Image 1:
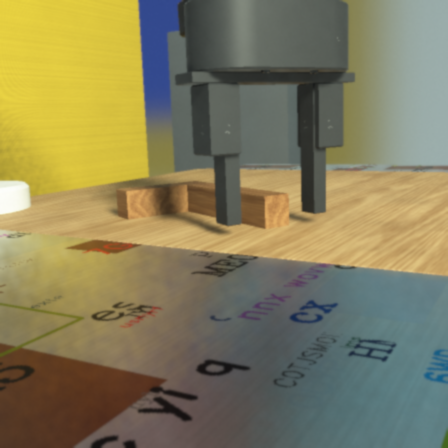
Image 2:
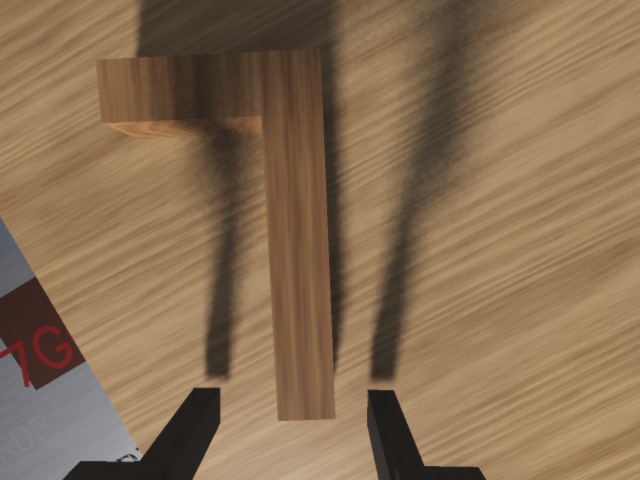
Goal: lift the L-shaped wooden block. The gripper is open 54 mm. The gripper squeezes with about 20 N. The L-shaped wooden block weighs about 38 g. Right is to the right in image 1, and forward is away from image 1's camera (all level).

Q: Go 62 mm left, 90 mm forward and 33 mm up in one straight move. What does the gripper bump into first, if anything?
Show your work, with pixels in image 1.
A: Path of the gripper's tip: [273, 217] to [180, 158]
Height above the table: 7 mm to 40 mm
Nothing is in the way.
Answer: Nothing
